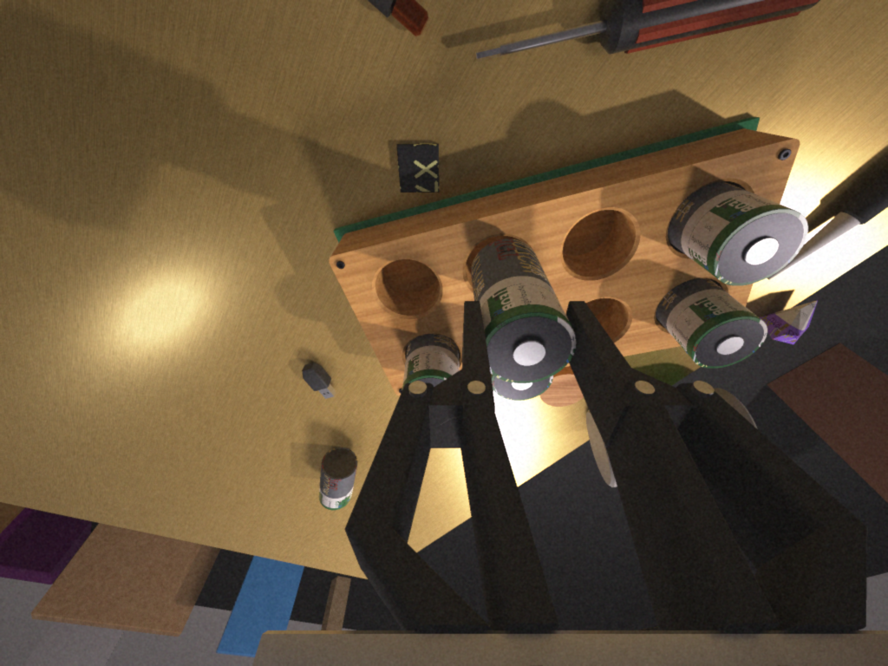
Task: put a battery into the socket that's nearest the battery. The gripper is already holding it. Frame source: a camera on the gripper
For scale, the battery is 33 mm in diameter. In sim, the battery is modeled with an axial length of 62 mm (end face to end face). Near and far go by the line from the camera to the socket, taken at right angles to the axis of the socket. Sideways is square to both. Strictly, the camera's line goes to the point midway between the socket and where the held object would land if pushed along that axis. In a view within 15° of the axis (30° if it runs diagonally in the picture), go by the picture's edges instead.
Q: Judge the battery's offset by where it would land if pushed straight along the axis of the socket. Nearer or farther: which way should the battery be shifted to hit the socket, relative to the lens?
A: Farther
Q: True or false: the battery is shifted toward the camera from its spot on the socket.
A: True
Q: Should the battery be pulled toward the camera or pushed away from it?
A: pushed
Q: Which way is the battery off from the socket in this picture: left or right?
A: right
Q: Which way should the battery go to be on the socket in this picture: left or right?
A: left
